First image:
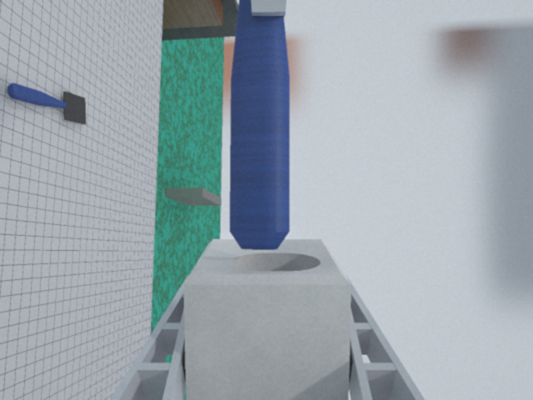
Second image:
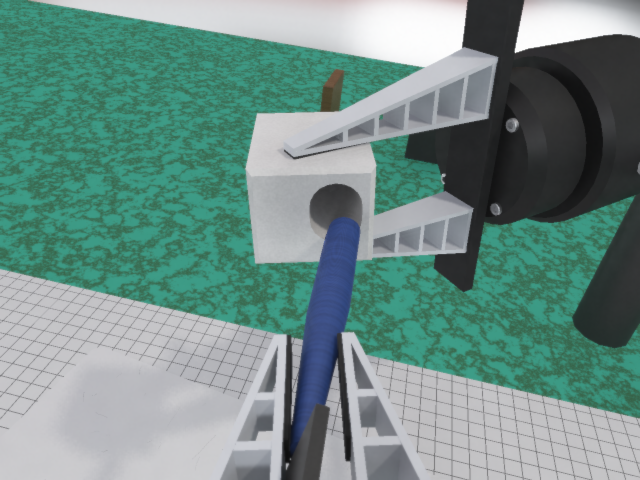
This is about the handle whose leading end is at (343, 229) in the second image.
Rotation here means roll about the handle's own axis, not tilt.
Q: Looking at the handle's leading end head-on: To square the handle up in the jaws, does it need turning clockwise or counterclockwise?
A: clockwise
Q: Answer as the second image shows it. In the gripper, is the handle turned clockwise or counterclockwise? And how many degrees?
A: 17° clockwise
